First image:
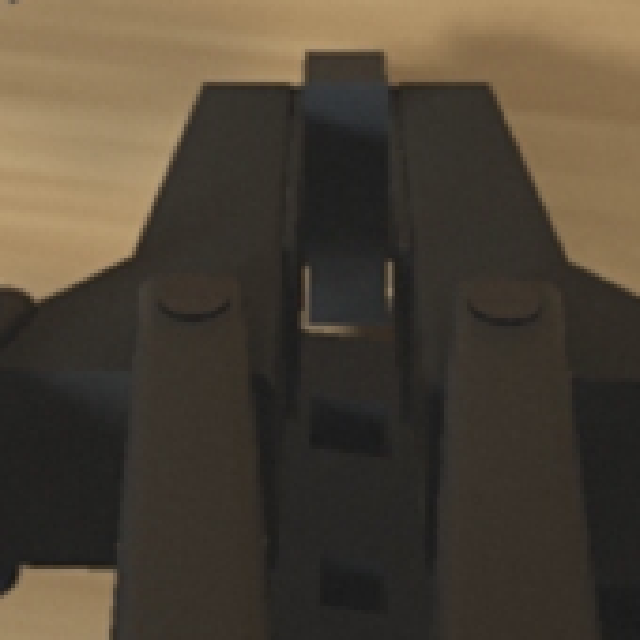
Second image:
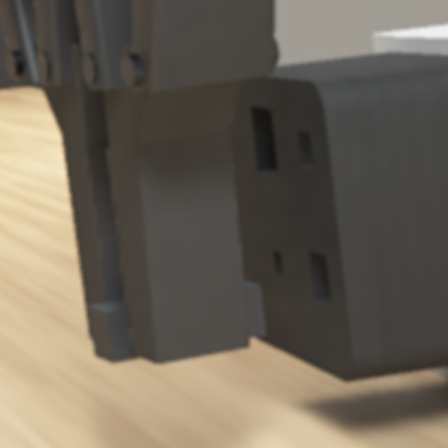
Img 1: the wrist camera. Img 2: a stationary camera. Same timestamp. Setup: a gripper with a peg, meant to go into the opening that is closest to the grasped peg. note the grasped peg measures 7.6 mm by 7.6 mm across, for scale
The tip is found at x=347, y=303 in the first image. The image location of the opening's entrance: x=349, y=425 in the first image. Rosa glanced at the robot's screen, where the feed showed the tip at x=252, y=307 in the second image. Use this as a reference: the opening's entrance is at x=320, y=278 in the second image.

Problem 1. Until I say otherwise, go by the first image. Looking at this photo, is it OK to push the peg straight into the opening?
No. Swing the peg's rear end 7 degrees right, pivoting on its tip. Move the peg 1.7 mm right and 2.4 mm towards the camera. Then guide it straight in.
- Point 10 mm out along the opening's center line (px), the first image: x=362, y=335
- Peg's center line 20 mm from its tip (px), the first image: x=345, y=111
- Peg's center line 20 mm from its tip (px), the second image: x=128, y=329
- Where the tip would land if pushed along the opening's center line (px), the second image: x=325, y=296
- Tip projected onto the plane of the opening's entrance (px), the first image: x=334, y=407
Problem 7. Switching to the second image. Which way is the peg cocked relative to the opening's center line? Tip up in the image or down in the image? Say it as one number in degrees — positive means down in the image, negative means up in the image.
-2
